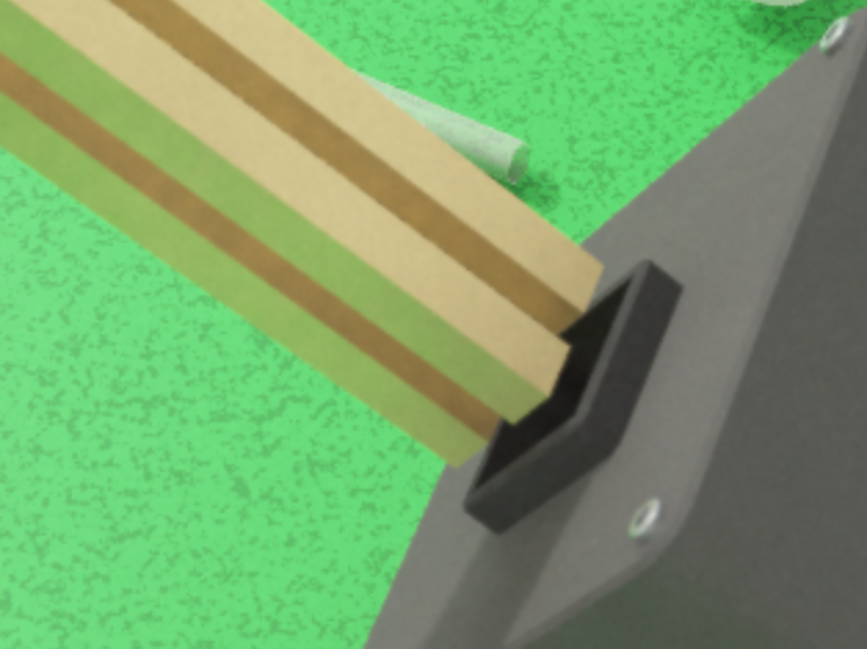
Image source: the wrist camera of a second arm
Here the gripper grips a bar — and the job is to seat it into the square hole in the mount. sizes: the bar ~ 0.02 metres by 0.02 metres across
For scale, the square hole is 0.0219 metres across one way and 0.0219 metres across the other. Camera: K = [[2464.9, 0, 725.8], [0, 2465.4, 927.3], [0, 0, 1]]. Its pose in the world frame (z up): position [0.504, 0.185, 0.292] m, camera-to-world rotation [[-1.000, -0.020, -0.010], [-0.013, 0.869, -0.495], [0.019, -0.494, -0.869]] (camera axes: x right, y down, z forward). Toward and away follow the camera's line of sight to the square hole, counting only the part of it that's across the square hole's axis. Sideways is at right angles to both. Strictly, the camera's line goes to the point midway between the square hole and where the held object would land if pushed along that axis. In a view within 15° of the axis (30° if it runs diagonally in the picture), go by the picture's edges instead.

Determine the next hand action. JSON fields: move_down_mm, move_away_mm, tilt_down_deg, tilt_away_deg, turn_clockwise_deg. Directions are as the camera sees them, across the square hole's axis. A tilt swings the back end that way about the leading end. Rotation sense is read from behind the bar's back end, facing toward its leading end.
{"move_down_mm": -0.1, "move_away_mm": 0.4, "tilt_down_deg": 0, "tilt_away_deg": 0, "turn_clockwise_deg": 0}
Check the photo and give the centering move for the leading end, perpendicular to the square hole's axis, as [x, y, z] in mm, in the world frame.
[0.1, -0.4, -0.2]
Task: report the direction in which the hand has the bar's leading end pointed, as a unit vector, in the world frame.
[-0.78, 0.21, -0.59]
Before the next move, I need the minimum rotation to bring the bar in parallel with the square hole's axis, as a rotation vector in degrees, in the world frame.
[0, 0, 0]
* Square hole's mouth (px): (552,384)
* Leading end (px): (529,368)
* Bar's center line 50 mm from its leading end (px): (149,87)
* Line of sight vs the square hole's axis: 75°
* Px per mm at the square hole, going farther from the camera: 2.3
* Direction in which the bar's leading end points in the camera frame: [0.76, 0.49, 0.42]
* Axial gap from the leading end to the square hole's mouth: 3 mm
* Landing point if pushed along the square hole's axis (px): (552,385)
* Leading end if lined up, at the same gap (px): (529,367)
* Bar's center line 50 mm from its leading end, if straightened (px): (150,85)
